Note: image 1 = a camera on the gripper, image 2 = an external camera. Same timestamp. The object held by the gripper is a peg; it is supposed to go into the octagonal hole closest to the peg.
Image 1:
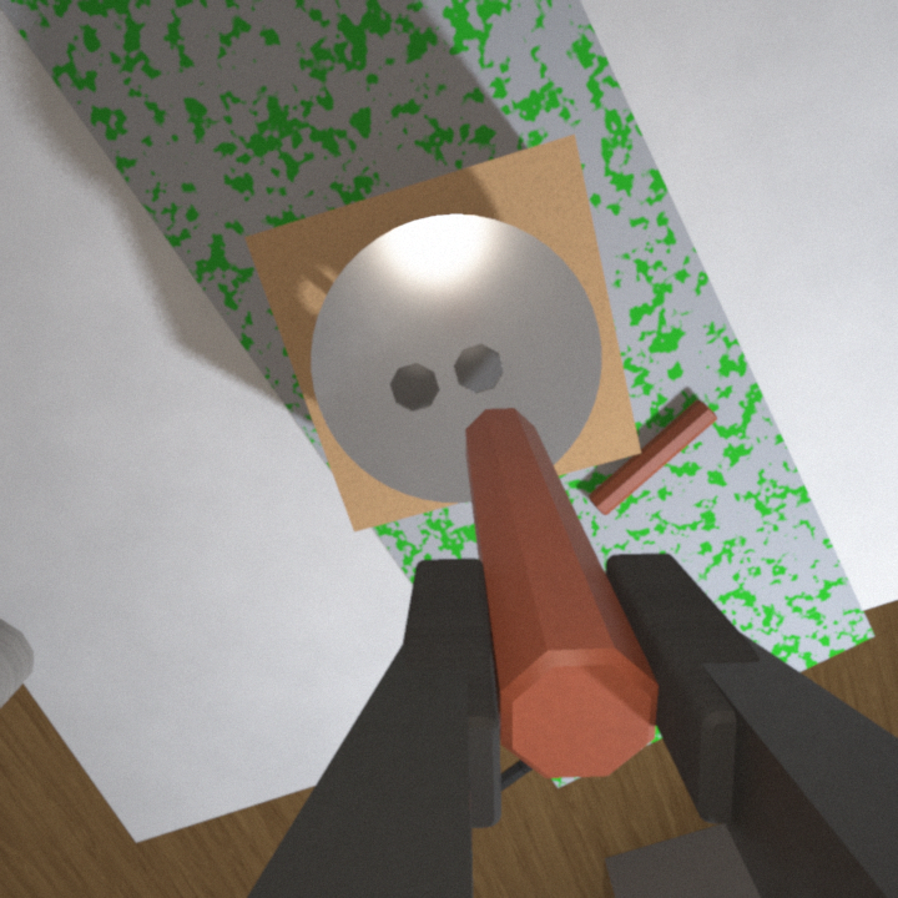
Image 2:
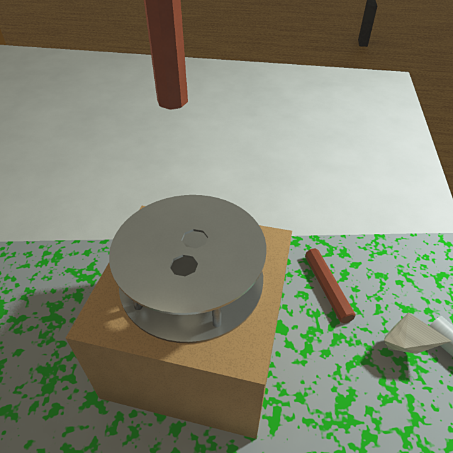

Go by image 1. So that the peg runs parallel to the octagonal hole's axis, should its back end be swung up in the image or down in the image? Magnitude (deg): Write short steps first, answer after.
Tip at (499, 440)
50 mm back along its center line: (538, 576)
If it were straight, that would be at (541, 575)
The difference has a component of 1.3 px down in the image
At about 7.8 px/mm, that's 1.3 / 7.8 = 0.2 mm
Its back end leans asin(0.2 / 50) = 0° that way
Answer: 0°
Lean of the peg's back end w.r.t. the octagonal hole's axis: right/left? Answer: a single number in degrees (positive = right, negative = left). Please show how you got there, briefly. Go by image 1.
Tip at (499, 440)
50 mm back along its center line: (538, 576)
If it were straight, that would be at (541, 575)
The difference has a component of 2.1 px left
At about 8.76 px/mm, that's 2.1 / 8.76 = 0.2 mm
Its back end leans asin(0.2 / 50) = 0° that way
Answer: 0
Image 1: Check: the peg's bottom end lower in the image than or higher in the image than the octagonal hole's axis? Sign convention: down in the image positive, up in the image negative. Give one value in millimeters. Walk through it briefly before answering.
Tip at (499, 440), octagonal hole at (478, 368)
Gap along the axis ≈ 86.9 mm
Pushed straight in, it lands at (473, 354)
Its miss has a component of 14.4 px up in the image
Scale that way ≈ 3.18 px/mm
Offset = 14.4 / 3.18 = 4.5 mm
Answer: -4.5
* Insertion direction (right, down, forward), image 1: [-0.02, -0.32, 0.95]
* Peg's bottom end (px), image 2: (172, 102)
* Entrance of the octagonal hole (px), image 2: (194, 238)
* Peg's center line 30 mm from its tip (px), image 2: (165, 32)
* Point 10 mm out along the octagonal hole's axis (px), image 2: (193, 226)
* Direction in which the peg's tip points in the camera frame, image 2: [0.00, 0.70, 0.72]
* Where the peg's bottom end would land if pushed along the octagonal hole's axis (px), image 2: (186, 237)
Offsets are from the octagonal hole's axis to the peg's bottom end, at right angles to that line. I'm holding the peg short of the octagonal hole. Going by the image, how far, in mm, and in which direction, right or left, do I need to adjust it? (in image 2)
4.6 mm, right
